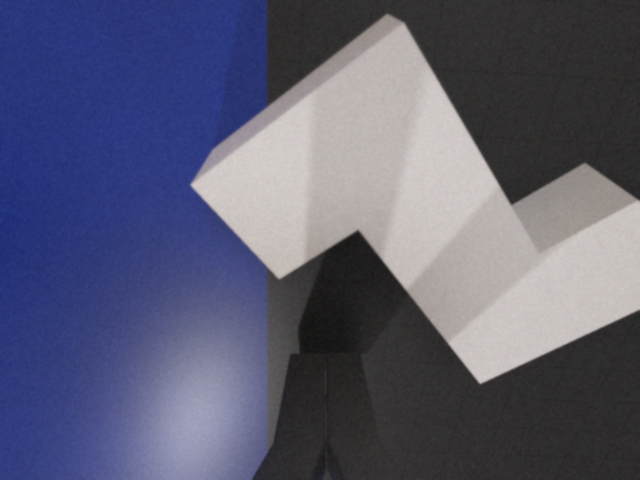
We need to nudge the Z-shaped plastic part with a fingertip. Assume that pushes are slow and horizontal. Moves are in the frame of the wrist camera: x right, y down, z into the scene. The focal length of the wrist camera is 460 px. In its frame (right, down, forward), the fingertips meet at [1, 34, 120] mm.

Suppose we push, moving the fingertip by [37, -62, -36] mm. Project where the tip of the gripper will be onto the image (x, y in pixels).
[527, 82]

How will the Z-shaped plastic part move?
It slides, and turns counterclockwise by about 55° (seen from above).
